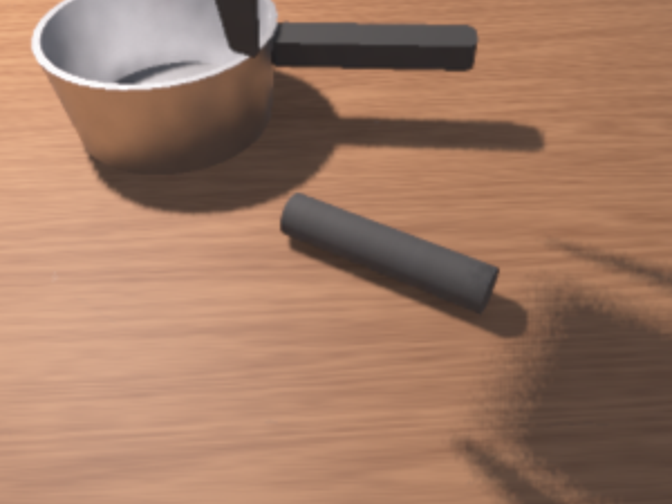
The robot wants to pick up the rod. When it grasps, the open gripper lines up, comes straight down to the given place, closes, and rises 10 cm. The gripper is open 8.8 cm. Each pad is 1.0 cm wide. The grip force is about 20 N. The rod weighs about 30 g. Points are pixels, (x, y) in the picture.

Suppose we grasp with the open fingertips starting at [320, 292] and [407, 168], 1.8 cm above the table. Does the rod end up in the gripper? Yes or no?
No
